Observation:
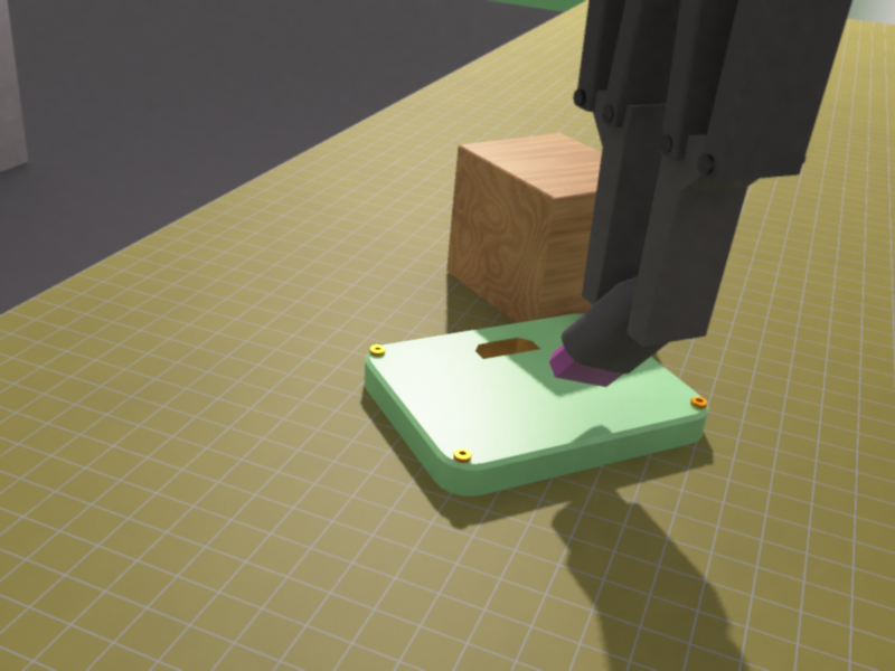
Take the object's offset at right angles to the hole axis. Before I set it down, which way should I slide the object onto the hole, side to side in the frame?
Left

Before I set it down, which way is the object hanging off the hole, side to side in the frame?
Right

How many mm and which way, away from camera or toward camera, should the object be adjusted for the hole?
33.0 mm away from the camera.

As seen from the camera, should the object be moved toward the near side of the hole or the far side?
far

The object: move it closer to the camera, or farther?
Farther

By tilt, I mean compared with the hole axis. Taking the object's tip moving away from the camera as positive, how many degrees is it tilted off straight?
10.7°

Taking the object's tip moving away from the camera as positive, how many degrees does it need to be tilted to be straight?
-10.7°

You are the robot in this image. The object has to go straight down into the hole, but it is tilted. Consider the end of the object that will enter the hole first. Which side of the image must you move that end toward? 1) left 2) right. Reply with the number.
2

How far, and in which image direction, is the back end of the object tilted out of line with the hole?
33.3° to the right
